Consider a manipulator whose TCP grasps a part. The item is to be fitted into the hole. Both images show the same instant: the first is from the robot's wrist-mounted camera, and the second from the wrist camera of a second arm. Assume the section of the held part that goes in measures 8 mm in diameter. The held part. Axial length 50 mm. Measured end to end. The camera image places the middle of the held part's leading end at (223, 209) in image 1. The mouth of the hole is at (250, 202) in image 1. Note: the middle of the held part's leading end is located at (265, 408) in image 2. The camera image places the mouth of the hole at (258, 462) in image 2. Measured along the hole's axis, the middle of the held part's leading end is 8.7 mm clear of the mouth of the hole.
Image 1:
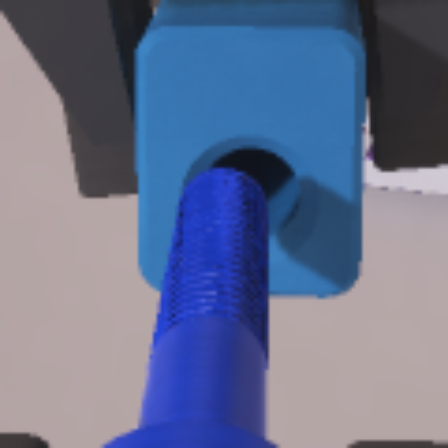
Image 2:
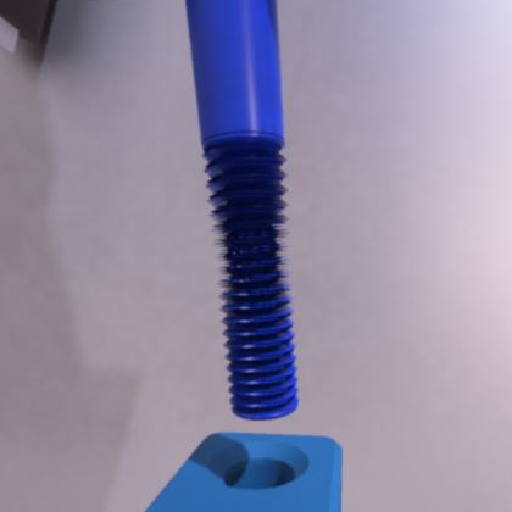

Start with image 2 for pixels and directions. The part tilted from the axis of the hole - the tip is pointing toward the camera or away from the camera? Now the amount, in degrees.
0 degrees
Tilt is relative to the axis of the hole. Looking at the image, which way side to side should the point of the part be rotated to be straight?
Left
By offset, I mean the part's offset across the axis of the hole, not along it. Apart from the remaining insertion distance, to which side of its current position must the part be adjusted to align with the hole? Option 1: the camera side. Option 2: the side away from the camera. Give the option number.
2
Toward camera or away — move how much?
3 mm away from the camera.
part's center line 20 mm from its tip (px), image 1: (212, 322)
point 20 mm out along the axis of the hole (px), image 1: (237, 304)
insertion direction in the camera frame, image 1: [0.01, -0.21, 0.98]
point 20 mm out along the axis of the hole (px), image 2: (250, 306)
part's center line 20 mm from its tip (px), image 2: (249, 219)
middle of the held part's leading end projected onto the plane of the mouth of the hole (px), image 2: (268, 474)
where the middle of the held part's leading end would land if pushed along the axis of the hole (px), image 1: (230, 171)
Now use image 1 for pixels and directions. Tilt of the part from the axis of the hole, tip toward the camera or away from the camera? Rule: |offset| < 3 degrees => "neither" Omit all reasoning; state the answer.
neither
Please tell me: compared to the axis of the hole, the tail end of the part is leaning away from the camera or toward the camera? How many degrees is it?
1 degree toward
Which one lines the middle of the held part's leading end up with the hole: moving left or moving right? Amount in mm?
2 mm right
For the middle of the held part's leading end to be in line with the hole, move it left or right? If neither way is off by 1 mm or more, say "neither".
right
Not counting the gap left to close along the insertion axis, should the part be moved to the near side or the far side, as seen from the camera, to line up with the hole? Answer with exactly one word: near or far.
far
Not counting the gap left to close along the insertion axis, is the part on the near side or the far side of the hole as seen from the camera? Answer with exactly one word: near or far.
near
